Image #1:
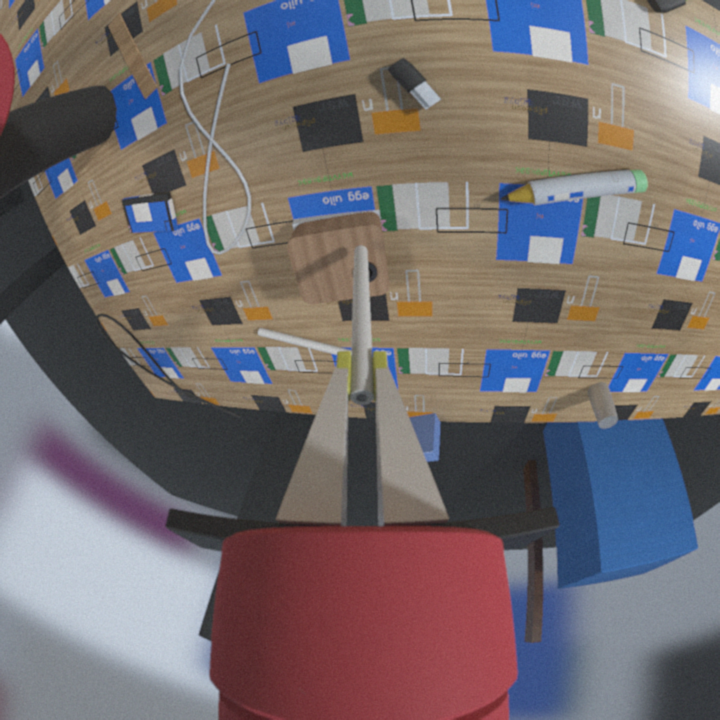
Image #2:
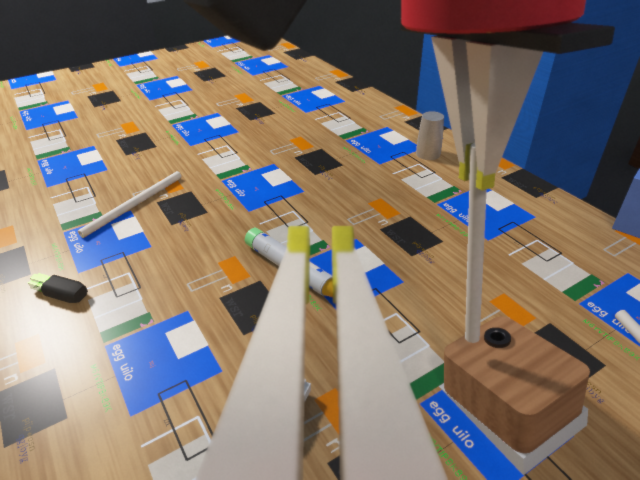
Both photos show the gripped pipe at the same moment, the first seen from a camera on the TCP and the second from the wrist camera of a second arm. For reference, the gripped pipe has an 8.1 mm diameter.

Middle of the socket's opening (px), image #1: (366, 273)
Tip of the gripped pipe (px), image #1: (360, 251)
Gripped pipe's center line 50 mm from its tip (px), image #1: (361, 292)
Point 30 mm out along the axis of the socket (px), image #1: (367, 296)
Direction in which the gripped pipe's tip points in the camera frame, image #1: [-0.01, -0.69, 0.72]
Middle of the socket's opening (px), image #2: (497, 335)
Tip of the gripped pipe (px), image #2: (472, 338)
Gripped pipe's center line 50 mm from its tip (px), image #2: (475, 266)
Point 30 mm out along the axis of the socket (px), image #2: (500, 296)
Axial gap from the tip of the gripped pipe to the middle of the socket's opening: 11 mm
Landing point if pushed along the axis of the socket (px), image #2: (471, 351)
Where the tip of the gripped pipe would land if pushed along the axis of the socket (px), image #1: (360, 244)
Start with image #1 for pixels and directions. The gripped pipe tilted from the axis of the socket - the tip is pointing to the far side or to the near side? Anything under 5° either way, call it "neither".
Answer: neither
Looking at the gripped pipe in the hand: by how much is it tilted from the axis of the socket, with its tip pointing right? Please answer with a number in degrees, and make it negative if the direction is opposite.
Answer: 0
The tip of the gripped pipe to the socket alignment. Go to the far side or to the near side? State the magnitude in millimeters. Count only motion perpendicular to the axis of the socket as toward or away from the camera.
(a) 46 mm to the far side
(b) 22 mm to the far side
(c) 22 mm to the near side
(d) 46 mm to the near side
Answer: b
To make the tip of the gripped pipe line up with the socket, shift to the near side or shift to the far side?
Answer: Far side
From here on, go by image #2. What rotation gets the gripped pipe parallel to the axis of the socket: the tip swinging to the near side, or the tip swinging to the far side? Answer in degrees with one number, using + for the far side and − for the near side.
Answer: 0
